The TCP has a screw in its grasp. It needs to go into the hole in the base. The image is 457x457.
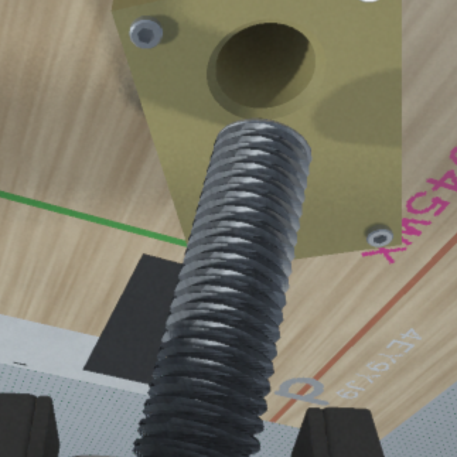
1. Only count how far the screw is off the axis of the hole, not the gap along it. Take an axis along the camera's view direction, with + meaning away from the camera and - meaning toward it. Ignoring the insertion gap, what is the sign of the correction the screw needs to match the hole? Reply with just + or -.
-

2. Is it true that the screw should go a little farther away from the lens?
No

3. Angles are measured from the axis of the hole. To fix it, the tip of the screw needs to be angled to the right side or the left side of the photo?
It needs to be angled to the left side.

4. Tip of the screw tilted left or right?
Right

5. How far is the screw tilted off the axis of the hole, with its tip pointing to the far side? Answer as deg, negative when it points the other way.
-10

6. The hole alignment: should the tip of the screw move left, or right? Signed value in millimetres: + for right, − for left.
2
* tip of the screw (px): [262, 149]
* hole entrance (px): [265, 72]
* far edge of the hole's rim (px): [270, 112]
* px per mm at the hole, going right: 5.0
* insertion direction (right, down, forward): [0.04, -0.72, 0.69]
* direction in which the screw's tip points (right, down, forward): [0.26, -0.83, 0.50]
